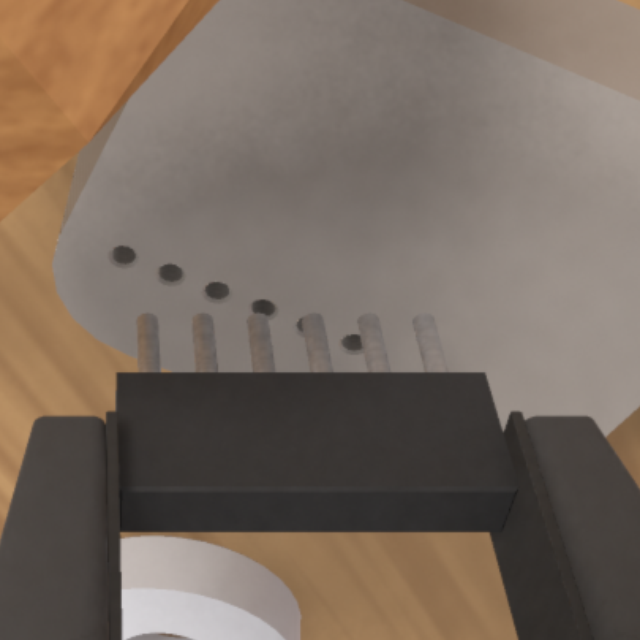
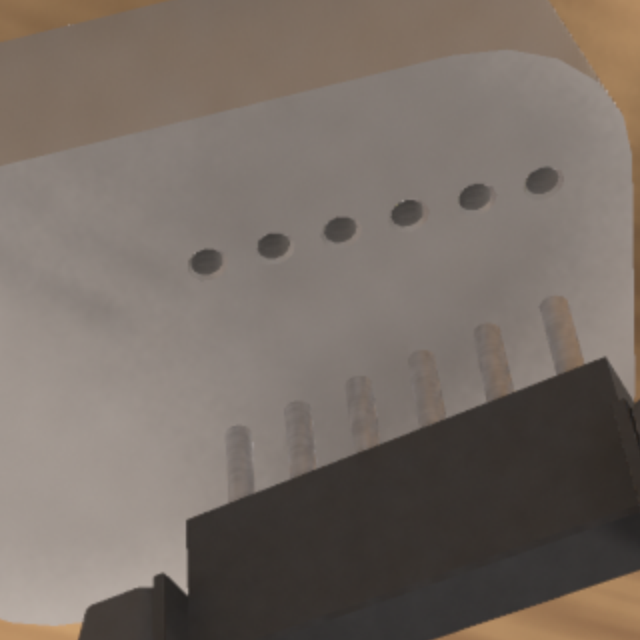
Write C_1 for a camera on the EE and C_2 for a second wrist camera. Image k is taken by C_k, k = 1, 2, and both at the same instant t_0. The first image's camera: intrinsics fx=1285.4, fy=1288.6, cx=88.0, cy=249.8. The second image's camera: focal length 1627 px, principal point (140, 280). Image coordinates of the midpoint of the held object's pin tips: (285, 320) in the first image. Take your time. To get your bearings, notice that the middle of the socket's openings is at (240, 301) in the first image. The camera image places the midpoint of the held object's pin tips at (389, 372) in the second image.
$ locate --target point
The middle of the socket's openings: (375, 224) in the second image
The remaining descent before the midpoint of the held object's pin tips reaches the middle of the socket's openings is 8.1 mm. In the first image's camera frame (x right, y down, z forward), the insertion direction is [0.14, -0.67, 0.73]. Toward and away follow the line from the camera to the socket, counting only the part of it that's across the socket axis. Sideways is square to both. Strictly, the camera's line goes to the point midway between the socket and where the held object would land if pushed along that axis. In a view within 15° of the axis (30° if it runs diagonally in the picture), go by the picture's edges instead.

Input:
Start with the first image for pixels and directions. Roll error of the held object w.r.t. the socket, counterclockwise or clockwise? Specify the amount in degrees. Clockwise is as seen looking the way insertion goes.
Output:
counterclockwise, 21°
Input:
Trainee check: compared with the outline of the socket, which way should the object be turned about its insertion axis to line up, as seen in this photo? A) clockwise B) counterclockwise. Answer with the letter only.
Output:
A
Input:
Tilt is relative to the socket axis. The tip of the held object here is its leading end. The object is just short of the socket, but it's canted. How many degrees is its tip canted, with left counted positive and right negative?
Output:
+8°
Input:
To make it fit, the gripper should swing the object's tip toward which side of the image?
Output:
Right
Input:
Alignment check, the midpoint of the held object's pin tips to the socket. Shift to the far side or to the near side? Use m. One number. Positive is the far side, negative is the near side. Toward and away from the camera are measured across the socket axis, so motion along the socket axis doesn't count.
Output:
0.0060
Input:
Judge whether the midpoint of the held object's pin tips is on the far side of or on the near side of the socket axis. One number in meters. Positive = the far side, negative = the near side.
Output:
-0.0060
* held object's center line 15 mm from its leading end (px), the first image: (305, 451)
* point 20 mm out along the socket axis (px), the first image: (227, 459)
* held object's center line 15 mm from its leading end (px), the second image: (415, 537)
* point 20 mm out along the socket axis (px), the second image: (448, 410)
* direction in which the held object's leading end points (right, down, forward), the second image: [0.00, -0.68, 0.73]
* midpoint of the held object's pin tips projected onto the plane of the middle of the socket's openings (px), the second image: (364, 301)
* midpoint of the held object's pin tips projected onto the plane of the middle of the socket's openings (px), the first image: (287, 260)
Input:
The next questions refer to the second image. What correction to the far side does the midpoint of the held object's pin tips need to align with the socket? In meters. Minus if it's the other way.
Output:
-0.0069
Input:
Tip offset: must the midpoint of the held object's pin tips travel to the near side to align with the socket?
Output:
yes
